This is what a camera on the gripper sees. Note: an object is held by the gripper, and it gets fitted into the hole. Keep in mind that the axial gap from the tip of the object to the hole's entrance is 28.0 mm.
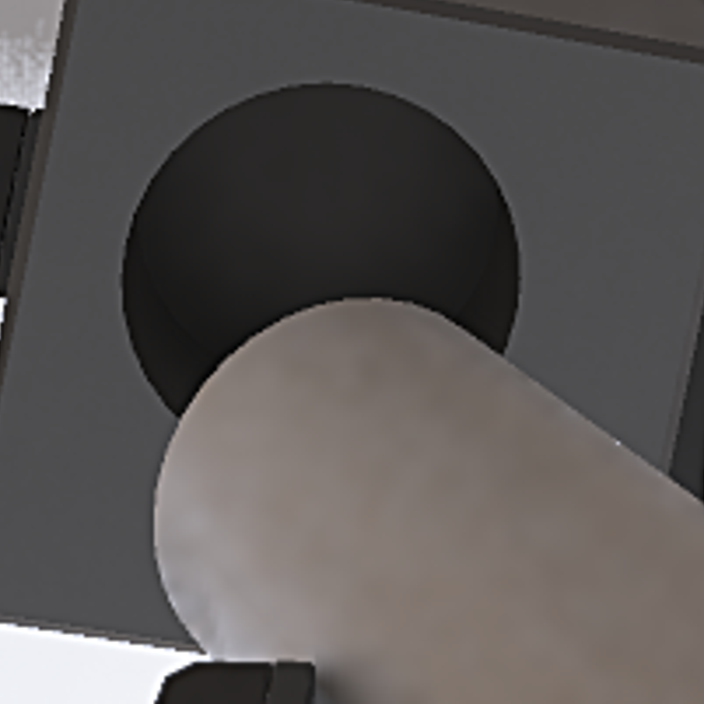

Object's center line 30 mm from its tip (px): (554,689)
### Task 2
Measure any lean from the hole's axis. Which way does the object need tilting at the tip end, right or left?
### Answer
Right
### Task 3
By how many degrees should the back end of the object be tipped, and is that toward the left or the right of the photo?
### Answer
20°, toward the left.
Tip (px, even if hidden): (331,481)
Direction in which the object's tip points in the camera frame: [-0.45, -0.08, 0.89]
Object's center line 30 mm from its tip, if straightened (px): (342,699)
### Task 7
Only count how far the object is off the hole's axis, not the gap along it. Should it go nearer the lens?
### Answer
Yes
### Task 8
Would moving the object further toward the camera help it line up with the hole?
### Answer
Yes
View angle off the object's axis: 30 degrees
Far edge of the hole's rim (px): (332,473)
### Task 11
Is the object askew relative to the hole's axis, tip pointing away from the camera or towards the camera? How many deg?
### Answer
Towards, 3 degrees
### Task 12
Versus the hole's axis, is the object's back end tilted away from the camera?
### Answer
Yes
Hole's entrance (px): (322,279)
